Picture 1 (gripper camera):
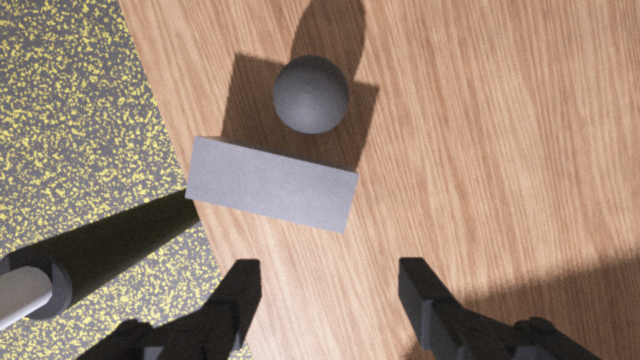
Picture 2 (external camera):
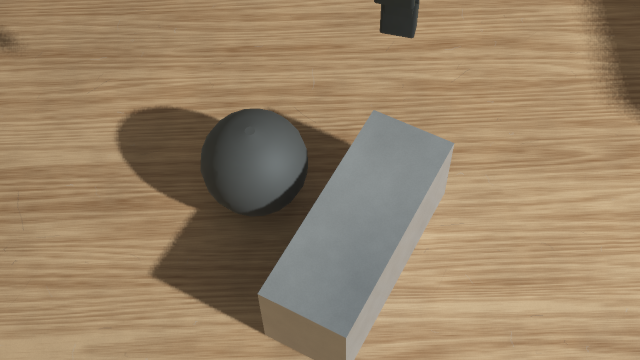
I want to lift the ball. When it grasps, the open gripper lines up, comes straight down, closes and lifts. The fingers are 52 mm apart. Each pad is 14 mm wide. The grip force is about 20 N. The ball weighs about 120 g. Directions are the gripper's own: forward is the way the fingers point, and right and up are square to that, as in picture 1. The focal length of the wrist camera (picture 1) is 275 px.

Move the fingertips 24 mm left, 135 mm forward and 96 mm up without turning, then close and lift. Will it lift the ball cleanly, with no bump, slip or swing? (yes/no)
no
